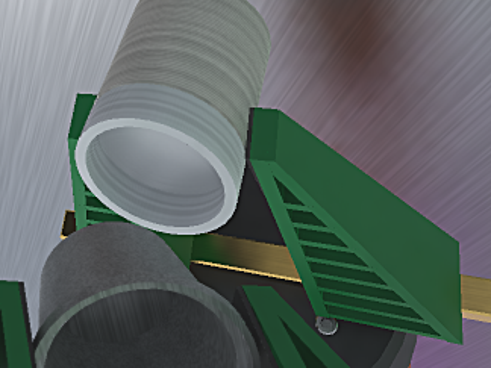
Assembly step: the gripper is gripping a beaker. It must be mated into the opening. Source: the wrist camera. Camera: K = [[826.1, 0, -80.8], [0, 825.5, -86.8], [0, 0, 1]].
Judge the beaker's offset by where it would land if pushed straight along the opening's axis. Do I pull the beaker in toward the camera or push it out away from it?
Push it out away from the camera, 2.7 mm.
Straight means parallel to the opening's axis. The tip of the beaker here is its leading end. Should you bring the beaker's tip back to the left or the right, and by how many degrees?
The right, 24°
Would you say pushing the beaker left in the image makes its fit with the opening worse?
Yes
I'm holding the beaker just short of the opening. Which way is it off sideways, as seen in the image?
Left.
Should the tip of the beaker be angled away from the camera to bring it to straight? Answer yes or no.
no
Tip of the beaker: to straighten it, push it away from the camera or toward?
Toward
